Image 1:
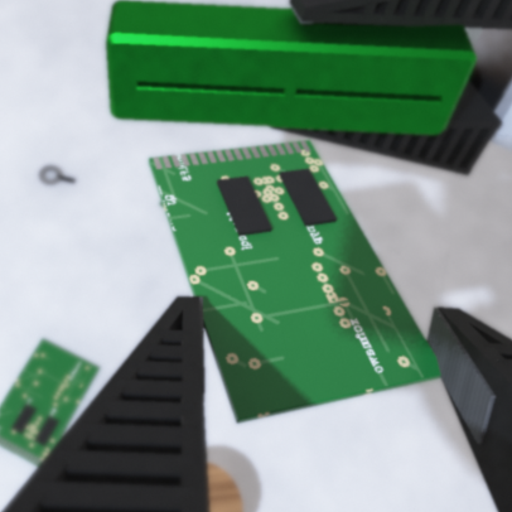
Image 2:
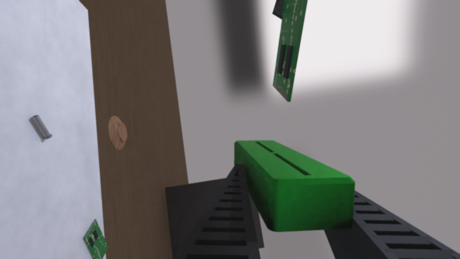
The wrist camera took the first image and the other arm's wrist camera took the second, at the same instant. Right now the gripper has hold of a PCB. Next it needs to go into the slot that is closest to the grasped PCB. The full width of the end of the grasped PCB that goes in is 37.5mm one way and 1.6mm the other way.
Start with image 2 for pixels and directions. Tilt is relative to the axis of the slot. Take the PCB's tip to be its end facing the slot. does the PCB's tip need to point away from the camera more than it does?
no

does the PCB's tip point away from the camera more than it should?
yes

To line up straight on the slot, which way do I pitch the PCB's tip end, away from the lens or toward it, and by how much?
Toward the lens, 16°

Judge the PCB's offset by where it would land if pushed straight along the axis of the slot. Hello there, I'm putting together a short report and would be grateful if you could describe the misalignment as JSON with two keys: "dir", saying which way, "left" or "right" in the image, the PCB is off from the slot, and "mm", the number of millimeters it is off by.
{"dir": "right", "mm": 8.6}

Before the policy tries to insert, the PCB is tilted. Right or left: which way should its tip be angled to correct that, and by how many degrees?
Right, 7 degrees

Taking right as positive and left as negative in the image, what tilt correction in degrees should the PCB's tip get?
7°

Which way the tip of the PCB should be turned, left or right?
It should be turned to the right.

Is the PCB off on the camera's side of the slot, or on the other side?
the camera's side

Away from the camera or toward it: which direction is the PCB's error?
Toward the camera.

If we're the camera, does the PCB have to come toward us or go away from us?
away from us
